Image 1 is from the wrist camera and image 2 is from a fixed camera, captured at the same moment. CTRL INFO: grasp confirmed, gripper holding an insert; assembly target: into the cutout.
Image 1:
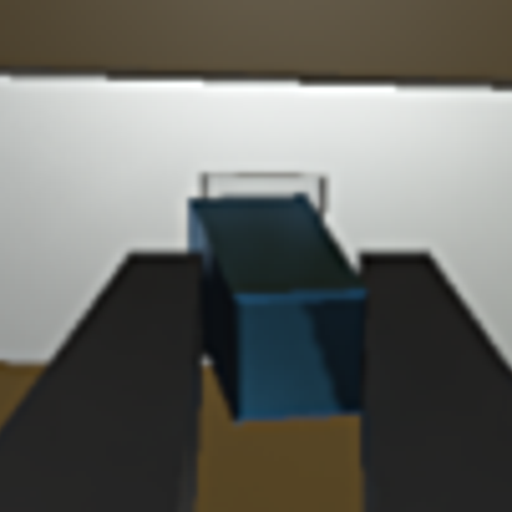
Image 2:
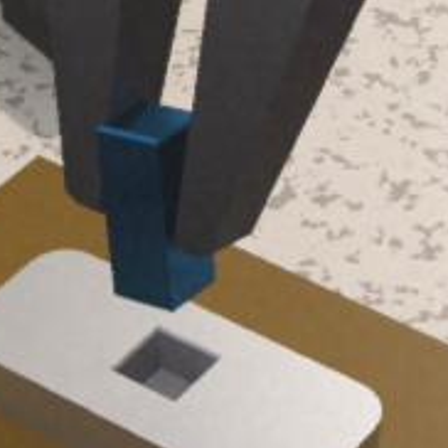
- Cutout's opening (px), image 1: [262, 234]
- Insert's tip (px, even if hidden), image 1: [246, 250]
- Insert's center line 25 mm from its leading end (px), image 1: [293, 342]
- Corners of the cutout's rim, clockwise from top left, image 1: [205, 176], [321, 178], [318, 292], [203, 290]
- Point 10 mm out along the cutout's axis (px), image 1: [261, 251]
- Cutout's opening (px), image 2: [166, 362]
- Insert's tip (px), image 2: [165, 290]
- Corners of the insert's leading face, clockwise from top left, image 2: [119, 297], [158, 269], [211, 284], [172, 312]
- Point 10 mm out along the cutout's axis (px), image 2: [165, 316]
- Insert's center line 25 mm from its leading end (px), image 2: [151, 143]
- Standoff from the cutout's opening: 17.2 mm
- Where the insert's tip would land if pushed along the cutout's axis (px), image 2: [168, 371]
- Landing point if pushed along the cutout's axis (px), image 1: [249, 221]
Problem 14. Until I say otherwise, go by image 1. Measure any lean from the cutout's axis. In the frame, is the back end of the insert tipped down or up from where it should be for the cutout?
down
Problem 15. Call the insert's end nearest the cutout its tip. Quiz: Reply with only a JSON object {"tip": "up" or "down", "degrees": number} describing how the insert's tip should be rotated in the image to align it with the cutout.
{"tip": "down", "degrees": 8}
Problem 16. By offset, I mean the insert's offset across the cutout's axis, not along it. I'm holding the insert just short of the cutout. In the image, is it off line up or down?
up
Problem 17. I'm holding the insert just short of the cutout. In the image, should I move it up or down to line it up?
down
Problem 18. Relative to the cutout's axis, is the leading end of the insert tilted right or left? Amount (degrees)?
Left, 10°
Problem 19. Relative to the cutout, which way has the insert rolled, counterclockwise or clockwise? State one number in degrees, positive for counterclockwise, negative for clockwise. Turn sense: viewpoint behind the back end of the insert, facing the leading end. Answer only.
1
